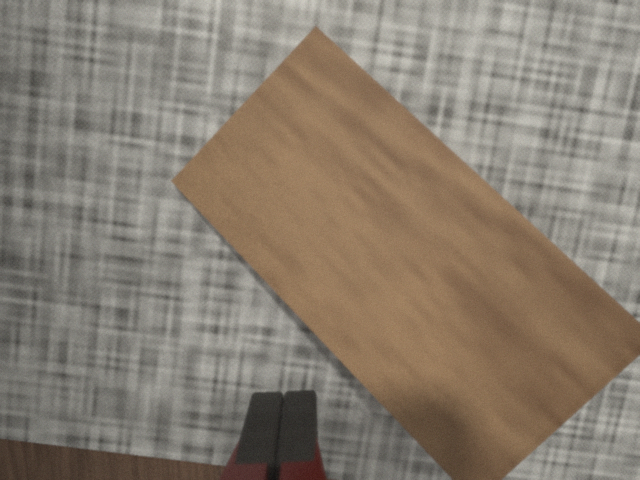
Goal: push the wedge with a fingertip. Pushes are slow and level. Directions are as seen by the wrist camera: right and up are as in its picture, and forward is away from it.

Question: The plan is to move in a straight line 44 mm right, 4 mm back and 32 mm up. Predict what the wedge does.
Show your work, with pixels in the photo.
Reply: The push goes from (285, 421) to (444, 311).
In the photo, it goes mostly right.
The center of mass is at (426, 287). Projected to the push's height, it's at (423, 284).
The push's line passes below the center of mass.
Pushing right, below the center of mass, turns it counterclockwise.
Answer: It slides, and turns counterclockwise by about 25° (seen from above).
